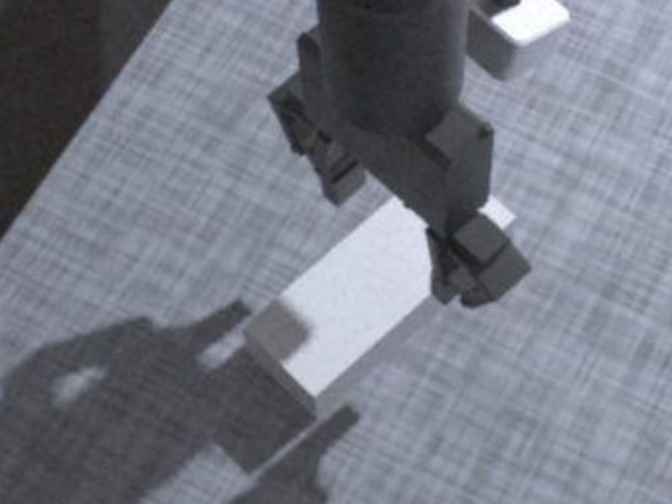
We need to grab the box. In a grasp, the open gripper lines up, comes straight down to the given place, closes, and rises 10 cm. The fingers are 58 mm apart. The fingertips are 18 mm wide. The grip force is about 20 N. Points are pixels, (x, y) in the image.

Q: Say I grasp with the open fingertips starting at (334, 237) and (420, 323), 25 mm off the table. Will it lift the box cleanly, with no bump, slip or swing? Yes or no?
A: Yes
